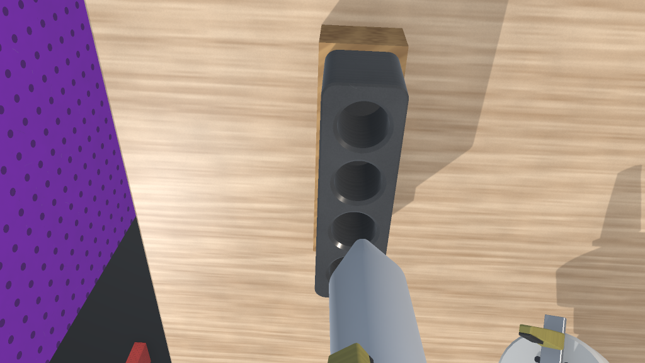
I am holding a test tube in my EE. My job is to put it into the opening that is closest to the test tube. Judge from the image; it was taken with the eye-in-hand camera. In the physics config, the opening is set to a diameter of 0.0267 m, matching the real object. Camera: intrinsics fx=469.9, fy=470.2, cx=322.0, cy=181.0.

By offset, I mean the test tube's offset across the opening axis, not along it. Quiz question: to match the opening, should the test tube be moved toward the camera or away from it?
Toward it
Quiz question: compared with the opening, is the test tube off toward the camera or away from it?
Away from it
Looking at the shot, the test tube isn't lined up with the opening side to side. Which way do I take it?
Right
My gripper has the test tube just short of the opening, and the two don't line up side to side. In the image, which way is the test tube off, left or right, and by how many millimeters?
Left, 3.0 mm
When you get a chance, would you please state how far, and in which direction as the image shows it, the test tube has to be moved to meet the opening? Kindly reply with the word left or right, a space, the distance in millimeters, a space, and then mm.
right 3.0 mm
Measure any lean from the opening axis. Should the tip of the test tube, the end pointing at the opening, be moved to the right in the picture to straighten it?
Yes
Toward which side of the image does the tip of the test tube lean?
Left
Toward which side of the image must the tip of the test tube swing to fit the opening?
Right
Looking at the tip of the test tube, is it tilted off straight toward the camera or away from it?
Away
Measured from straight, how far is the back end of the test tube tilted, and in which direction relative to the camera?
7°, toward the camera
